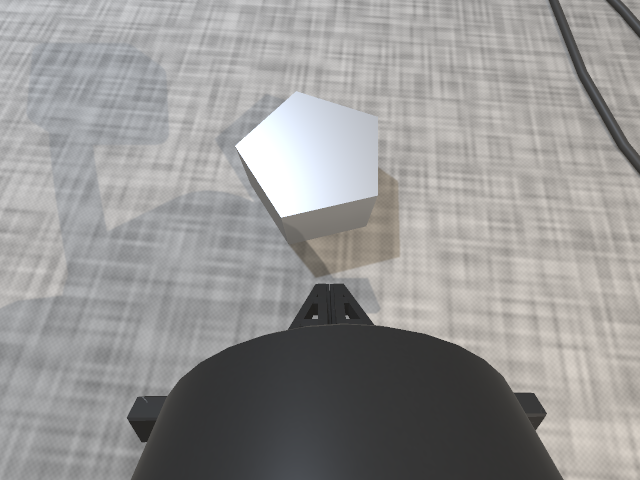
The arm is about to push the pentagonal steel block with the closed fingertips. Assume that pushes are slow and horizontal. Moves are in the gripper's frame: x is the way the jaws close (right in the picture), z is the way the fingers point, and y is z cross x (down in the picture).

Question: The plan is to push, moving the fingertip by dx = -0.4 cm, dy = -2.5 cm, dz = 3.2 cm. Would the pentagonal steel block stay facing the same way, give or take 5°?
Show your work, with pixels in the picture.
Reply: The push goes from (329, 287) to (319, 195).
In the picture, it goes mostly up.
The center of mass is at (314, 171). Projected to the push's height, it's at (313, 162).
The push's line passes through the center of mass.
Pushing up, through the center of mass, slides it with almost no turn.
Answer: Yes

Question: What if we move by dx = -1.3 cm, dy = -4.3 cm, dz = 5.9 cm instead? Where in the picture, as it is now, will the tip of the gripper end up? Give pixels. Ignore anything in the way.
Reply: (300, 138)

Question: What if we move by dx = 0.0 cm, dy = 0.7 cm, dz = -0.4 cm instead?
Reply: (329, 307)

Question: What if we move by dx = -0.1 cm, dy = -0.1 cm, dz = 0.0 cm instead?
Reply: (326, 286)

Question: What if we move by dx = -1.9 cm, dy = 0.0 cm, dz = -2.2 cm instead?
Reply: (272, 332)

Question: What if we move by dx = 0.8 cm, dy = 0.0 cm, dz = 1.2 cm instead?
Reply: (348, 269)

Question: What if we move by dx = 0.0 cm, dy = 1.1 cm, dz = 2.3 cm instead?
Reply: (327, 273)
